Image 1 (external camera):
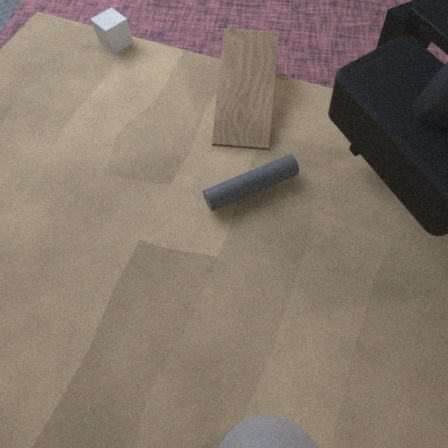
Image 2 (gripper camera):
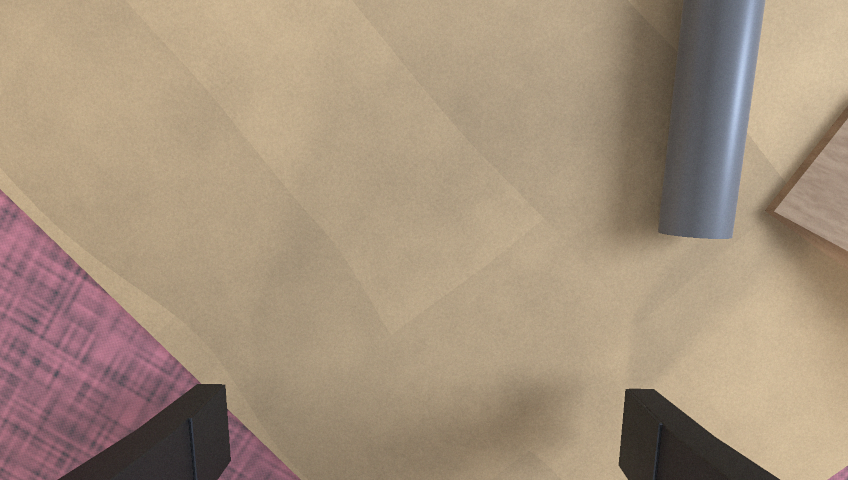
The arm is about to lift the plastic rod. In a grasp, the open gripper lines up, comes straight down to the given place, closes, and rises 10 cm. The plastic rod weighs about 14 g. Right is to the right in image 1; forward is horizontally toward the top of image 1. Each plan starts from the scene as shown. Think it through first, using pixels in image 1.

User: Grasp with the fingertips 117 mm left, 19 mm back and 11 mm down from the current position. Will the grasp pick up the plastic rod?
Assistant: Open fingertips: [210, 182] and [282, 310]
Their height above the table: 5 mm
Way in: clear.
The fingers overlap it by 12 mm from their tips.
Width at the pads: 21 mm
Once gripped, the pads press on it head-on.
Weight: about 14 g
Center of mass: [251, 182], 27 mm horizontally from the middle of where it's gripped
The pads can hold that.
Answer: Yes

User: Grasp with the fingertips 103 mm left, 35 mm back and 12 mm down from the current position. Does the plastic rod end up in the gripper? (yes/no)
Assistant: Open fingertips: [228, 201] and [306, 337]
Their height above the table: 3 mm
Way in: a finger hits the plastic rod at [239, 181].
Answer: no

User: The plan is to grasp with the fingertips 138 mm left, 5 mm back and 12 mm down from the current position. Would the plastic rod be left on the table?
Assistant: Open fingertips: [183, 167] and [247, 288]
Their height above the table: 4 mm
Way in: clear.
The fingers overlap it by 13 mm from their tips.
Width at the pads: 16 mm
Once gripped, the pads press on it about 5° from head-on.
Weight: about 14 g
Center of mass: [251, 182], 33 mm horizontally from the middle of where it's gripped
The pads can hold that.
Answer: No

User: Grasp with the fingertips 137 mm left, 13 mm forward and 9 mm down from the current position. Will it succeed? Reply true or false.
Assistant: Open fingertips: [185, 146] and [249, 260]
Their height above the table: 6 mm
Way in: clear.
The fingers overlap it by 10 mm from their tips.
Width at the pads: 16 mm
Once gripped, the pads press on it head-on.
Weight: about 14 g
Center of mass: [251, 182], 29 mm horizontally from the middle of where it's gripped
The pads can hold that.
Answer: true
